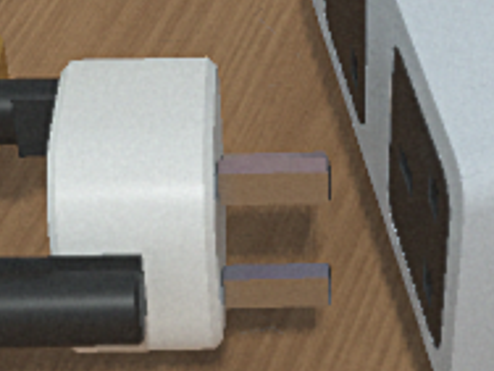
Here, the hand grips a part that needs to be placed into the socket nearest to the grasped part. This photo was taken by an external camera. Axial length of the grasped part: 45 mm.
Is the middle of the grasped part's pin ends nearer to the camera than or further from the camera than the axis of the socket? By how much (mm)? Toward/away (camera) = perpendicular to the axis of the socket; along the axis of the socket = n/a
Hard to tell from this view: probably between 5.0 mm nearer and 5.0 mm further. I'd look again from closer, or from another side.
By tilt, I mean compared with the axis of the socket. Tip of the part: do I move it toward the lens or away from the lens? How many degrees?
Away from the lens, 7°
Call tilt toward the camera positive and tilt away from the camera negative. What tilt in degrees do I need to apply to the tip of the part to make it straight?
-7°
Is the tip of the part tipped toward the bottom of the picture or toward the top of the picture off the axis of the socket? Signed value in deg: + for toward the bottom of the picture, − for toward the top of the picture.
8
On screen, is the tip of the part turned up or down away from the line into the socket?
down
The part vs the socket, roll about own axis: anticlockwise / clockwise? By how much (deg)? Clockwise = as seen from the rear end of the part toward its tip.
10° anticlockwise
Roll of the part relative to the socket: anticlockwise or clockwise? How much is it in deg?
10° anticlockwise
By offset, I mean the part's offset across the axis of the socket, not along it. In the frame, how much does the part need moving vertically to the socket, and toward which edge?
2.5 mm, toward the bottom edge
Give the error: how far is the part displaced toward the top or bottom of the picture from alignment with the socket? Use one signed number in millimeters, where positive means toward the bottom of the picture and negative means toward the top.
-2.5 mm
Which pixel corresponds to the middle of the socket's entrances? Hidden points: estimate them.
(416, 200)
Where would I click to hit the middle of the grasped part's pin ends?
(328, 199)
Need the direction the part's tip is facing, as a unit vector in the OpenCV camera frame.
[1.00, -0.02, 0.02]
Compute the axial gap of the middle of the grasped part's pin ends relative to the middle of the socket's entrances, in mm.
14.8
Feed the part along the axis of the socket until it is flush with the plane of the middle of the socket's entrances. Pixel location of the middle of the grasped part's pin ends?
(412, 186)
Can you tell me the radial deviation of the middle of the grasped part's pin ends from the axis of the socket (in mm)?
2.8
